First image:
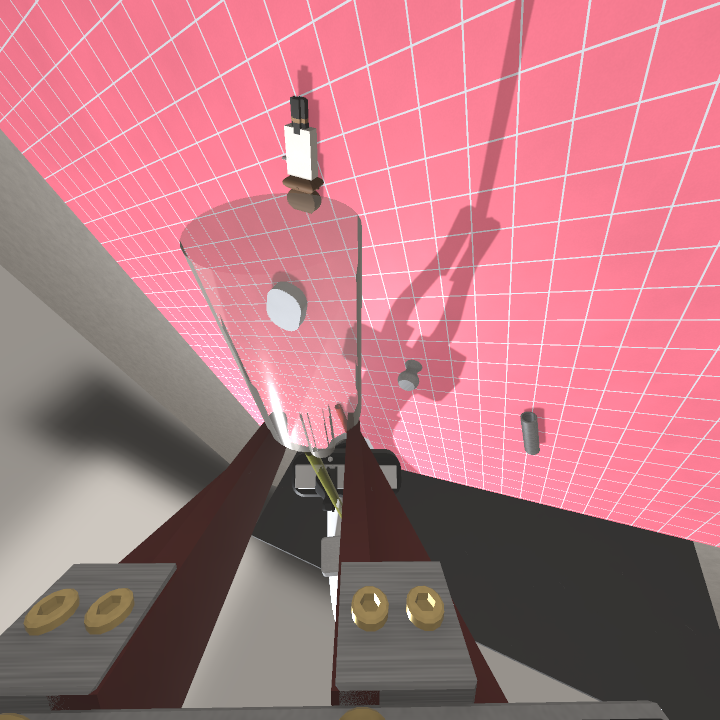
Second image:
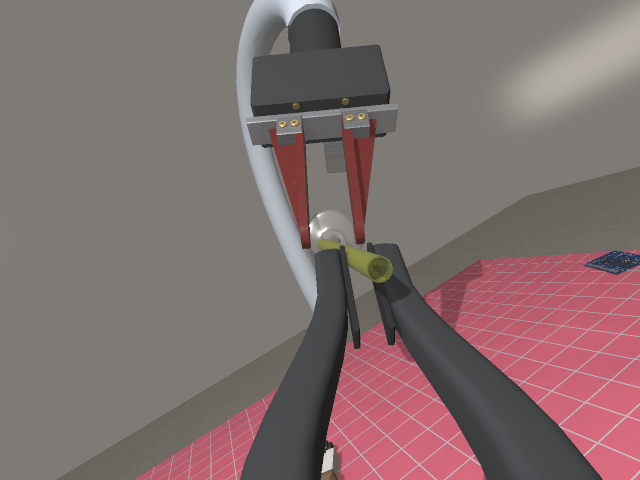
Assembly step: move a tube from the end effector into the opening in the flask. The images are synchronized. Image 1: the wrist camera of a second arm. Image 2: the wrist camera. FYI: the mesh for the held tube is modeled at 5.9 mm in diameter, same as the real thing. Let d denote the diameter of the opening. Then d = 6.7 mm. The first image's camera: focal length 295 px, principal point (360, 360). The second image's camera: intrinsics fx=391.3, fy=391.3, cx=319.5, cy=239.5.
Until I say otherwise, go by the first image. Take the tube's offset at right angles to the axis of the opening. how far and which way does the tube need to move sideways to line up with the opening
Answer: 6.2 mm right
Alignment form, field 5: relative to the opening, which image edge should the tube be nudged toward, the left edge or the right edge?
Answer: Right edge
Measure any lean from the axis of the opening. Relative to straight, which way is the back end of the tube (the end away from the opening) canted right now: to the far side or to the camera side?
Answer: Camera side
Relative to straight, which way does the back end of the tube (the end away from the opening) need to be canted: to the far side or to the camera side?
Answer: Far side
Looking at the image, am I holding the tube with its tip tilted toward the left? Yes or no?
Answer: Yes
